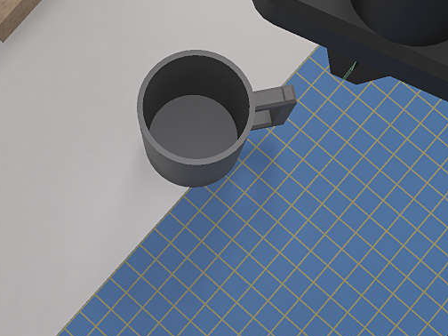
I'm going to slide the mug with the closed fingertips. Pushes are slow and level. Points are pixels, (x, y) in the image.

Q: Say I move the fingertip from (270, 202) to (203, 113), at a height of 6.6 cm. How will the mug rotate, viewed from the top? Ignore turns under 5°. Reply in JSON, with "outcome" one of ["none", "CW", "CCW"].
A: {"outcome": "none"}
